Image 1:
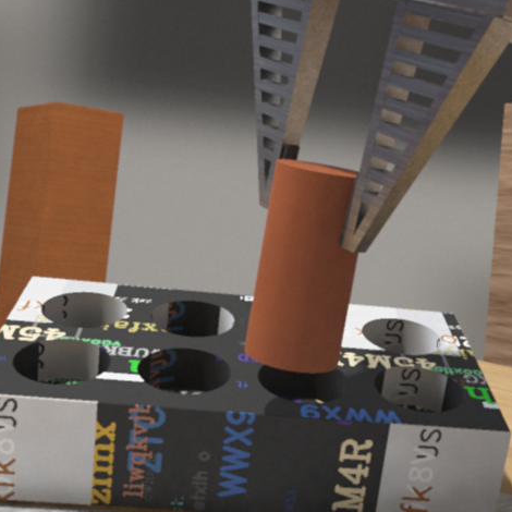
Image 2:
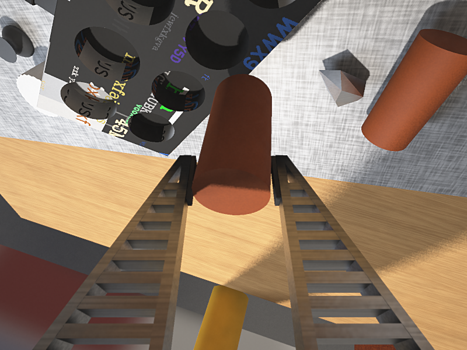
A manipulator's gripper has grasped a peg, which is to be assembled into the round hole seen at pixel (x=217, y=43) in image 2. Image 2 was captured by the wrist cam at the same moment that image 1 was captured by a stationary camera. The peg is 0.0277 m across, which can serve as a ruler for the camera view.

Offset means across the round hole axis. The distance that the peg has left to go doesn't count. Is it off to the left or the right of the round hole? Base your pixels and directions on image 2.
right
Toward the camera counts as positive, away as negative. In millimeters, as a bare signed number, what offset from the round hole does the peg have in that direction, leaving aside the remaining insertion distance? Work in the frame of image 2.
-17.5
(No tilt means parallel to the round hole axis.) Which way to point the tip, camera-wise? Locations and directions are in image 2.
Toward the camera.
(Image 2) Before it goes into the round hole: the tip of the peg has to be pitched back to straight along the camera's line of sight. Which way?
Toward the lens
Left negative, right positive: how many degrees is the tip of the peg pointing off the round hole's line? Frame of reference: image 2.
6°
